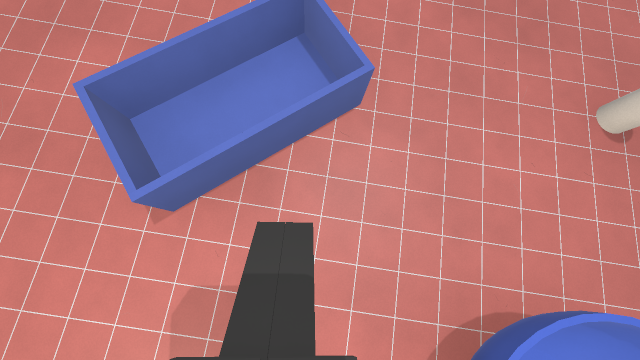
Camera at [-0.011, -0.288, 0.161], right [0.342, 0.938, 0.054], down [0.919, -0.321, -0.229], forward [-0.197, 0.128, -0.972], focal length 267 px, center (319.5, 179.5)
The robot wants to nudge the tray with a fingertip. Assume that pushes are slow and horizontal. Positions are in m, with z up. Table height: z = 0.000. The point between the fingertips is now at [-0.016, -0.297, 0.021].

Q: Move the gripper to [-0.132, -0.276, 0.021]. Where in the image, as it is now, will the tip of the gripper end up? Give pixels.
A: [258, 42]

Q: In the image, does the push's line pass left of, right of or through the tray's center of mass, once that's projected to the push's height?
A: Right of it

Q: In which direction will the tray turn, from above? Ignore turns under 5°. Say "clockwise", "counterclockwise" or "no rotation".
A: counterclockwise
